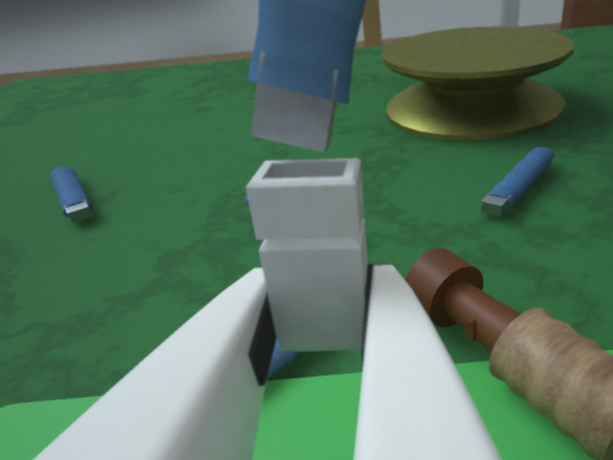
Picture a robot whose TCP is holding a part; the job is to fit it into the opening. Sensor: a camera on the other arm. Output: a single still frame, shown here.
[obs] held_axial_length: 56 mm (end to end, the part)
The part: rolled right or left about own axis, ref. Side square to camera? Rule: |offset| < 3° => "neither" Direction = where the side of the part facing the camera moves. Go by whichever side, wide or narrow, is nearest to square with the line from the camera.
left
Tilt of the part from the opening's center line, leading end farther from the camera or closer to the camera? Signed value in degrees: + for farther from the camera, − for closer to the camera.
-10
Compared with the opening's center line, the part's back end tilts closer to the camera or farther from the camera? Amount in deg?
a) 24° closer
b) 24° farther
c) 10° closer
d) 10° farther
d
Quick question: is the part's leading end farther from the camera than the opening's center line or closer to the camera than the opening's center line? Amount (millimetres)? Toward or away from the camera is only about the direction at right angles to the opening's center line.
4 mm farther
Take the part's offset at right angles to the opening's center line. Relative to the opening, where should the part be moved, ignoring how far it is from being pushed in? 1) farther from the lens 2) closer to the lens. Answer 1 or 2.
2
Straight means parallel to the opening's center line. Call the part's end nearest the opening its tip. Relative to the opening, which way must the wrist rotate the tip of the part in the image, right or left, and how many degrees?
Right, 17 degrees
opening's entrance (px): x=306, y=169
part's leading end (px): x=291, y=143
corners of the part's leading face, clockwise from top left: x=253, y=136, x=262, y=134, x=327, y=149, x=322, y=152
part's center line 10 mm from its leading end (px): x=305, y=48
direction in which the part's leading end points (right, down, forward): [-0.22, 0.91, 0.35]
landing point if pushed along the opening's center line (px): x=294, y=160
